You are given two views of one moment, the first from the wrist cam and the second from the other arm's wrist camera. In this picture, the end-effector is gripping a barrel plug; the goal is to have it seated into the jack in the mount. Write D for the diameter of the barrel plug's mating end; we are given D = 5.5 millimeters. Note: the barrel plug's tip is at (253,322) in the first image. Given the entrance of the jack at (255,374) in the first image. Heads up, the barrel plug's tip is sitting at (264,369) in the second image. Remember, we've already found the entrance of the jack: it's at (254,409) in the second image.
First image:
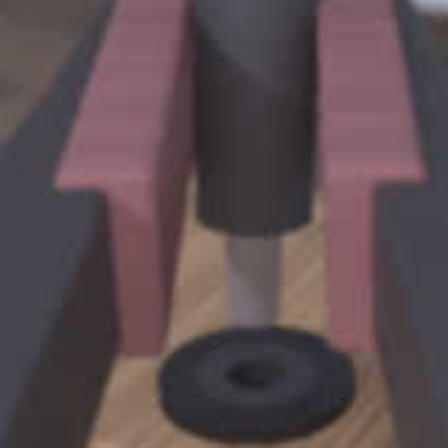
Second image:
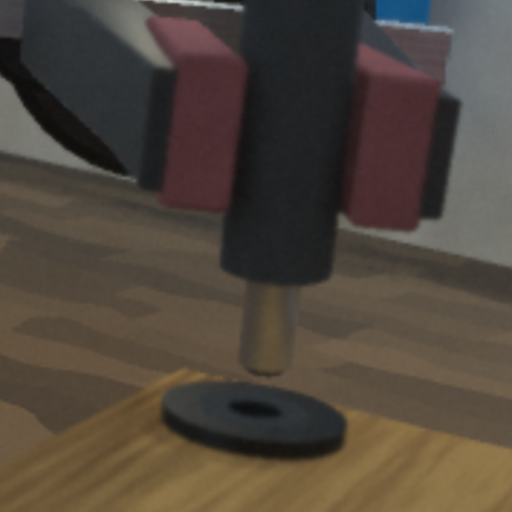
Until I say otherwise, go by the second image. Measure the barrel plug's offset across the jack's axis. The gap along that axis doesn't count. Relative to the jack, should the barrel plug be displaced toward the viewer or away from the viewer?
Away from the viewer
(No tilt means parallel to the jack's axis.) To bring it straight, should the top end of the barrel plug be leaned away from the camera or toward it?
Lean it 6 degrees away from the camera.
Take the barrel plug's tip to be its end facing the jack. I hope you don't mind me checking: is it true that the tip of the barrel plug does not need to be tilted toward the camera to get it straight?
No
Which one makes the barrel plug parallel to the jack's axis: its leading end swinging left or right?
Left
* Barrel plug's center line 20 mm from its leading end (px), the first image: (255,124)
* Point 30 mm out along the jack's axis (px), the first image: (241,85)
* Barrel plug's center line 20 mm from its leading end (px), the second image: (284,180)
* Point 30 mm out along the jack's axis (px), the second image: (296,123)
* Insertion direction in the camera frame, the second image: [-0.11, 0.96, 0.25]
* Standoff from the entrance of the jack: 4.9 mm
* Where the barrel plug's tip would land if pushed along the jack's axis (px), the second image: (257,414)
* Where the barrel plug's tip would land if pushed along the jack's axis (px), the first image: (255,365)
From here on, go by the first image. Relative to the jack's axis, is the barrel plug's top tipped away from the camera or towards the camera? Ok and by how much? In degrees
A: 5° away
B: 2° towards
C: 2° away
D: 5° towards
A
